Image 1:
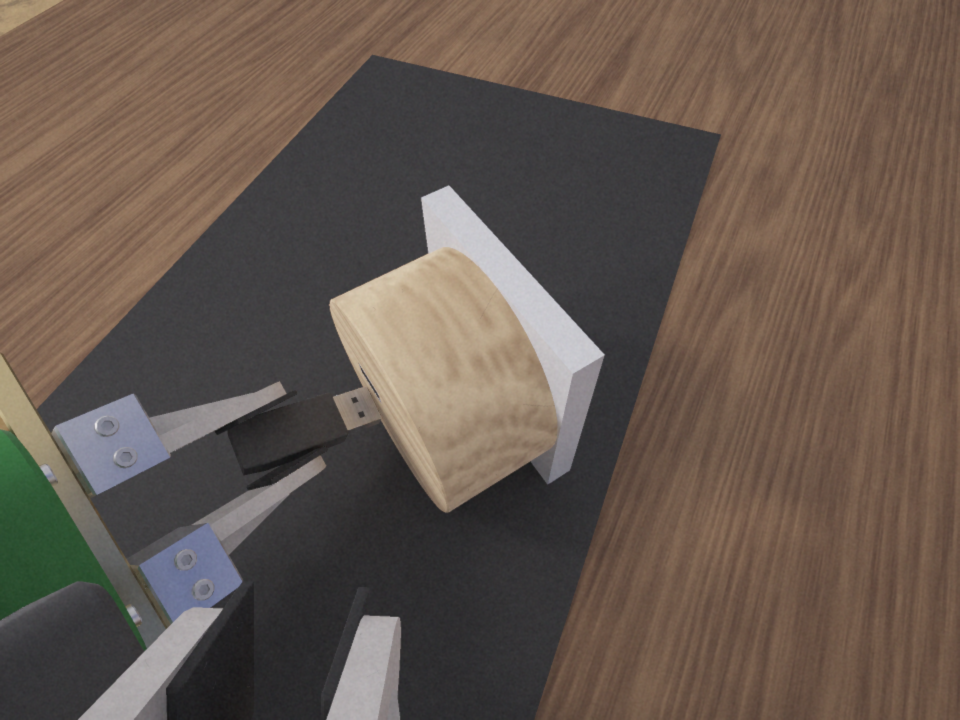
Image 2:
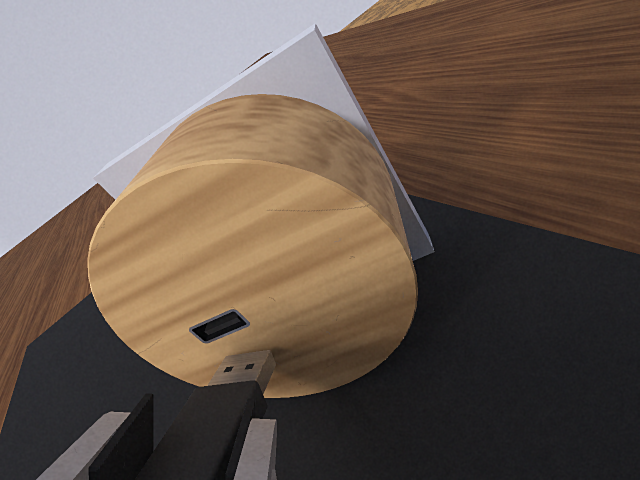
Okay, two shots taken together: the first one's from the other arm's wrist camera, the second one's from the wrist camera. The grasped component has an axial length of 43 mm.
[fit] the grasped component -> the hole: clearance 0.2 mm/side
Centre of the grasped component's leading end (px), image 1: [373, 404]
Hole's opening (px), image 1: [370, 382]
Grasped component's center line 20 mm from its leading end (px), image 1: [313, 425]
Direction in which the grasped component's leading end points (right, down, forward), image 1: [0.81, -0.27, 0.52]
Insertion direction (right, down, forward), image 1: [0.84, -0.46, 0.28]
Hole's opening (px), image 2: [219, 326]
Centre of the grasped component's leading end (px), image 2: [250, 360]
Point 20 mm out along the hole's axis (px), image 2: [195, 409]
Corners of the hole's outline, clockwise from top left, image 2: [191, 329], [234, 310], [247, 324], [205, 341]
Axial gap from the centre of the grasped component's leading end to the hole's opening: 1 mm
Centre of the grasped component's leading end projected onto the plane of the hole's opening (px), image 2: [251, 355]
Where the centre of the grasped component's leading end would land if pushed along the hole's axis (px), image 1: [377, 402]
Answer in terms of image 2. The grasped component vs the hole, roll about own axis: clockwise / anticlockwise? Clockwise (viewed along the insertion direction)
Clockwise
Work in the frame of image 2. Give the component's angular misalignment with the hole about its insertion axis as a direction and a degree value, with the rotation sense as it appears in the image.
clockwise 13.0 deg
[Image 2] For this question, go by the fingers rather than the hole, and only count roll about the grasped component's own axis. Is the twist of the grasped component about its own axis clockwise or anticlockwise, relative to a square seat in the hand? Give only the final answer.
Anticlockwise
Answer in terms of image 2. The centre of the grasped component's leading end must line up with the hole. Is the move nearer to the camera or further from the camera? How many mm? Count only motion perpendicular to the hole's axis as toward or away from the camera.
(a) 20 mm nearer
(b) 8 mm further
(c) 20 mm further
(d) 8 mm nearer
d
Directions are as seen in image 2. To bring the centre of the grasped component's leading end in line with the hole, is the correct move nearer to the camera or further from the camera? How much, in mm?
Nearer, 8 mm
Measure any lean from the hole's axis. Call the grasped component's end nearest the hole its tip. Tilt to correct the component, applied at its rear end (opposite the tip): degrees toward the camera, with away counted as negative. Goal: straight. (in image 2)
-12.2°
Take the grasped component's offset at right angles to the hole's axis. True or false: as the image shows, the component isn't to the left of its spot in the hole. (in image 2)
True
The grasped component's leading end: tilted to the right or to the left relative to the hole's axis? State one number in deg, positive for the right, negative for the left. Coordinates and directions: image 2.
+13.1
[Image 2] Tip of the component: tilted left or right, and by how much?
Right by 13.1°
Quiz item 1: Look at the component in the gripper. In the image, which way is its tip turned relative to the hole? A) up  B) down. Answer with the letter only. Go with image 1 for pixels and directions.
B
